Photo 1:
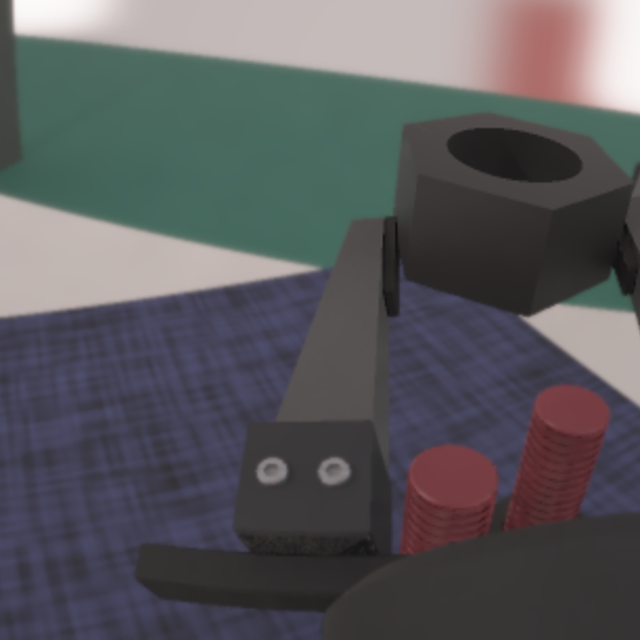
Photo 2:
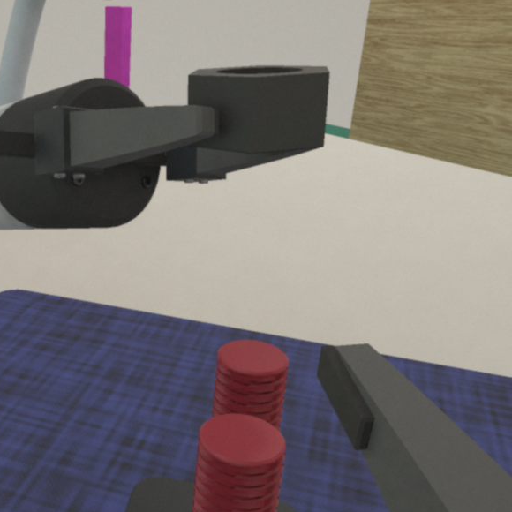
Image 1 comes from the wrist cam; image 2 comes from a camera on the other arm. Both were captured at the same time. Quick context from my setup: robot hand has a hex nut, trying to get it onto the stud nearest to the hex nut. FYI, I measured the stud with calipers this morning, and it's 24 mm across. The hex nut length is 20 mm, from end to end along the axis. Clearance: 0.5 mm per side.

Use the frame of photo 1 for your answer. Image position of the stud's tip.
(454, 473)
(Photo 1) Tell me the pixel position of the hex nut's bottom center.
(497, 250)
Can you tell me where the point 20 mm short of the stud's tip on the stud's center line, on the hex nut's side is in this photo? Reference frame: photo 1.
(463, 417)
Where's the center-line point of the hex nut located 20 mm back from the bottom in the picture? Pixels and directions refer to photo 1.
(514, 154)
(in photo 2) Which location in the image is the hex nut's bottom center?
(255, 140)
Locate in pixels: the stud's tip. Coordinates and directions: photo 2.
(253, 355)
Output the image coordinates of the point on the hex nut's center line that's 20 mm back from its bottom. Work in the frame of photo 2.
(258, 71)
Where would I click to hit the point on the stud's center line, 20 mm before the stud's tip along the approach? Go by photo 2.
(259, 300)
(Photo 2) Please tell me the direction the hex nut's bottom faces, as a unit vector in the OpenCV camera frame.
[0.04, 0.94, 0.35]
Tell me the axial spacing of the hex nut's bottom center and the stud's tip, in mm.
70.4 mm
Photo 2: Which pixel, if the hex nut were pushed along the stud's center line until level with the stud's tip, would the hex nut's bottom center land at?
(234, 345)
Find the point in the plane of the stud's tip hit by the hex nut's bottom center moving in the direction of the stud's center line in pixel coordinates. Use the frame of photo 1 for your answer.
(456, 497)
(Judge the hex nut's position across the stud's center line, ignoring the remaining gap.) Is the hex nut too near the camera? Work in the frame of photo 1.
Yes
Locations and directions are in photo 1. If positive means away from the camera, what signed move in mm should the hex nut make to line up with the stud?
+8.2 mm
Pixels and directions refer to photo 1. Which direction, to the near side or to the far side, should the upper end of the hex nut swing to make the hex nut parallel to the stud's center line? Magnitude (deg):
Far side, 3°
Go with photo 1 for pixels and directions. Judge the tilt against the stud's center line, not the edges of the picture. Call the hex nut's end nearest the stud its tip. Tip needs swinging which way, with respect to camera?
Toward the camera.
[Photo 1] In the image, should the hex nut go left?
Yes
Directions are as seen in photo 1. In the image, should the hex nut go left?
Yes
